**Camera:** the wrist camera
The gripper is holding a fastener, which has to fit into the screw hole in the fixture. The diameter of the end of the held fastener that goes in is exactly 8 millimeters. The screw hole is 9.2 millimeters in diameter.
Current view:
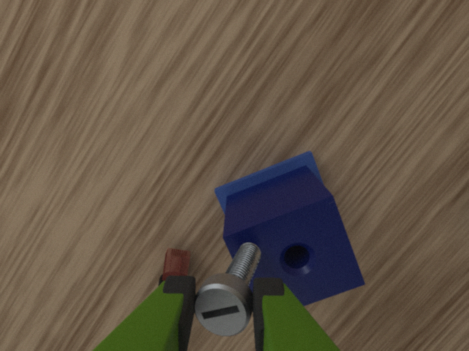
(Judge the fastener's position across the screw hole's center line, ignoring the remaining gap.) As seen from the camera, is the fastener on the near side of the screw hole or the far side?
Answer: near
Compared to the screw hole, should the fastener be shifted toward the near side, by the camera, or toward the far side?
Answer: Toward the far side, 7 mm.
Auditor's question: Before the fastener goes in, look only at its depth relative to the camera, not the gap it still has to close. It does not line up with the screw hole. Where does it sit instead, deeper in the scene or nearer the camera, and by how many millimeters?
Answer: Nearer the camera, 7 mm
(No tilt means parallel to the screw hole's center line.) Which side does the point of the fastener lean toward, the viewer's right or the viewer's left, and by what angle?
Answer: The viewer's right, 15°
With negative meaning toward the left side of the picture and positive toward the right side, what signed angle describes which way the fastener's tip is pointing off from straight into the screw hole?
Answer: +15°
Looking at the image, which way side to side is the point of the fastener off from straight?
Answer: Right
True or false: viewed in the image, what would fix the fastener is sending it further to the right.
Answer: True
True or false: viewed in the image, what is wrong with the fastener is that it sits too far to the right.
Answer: False
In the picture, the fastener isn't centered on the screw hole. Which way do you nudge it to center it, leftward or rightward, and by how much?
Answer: Rightward, 16 mm
